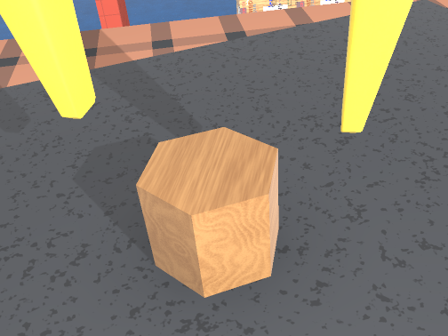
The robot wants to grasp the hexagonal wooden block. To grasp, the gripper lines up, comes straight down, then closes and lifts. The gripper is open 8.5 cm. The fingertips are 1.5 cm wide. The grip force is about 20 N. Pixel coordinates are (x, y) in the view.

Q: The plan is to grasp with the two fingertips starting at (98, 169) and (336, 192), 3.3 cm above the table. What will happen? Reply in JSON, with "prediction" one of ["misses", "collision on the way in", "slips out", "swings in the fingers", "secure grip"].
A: {"prediction": "secure grip"}
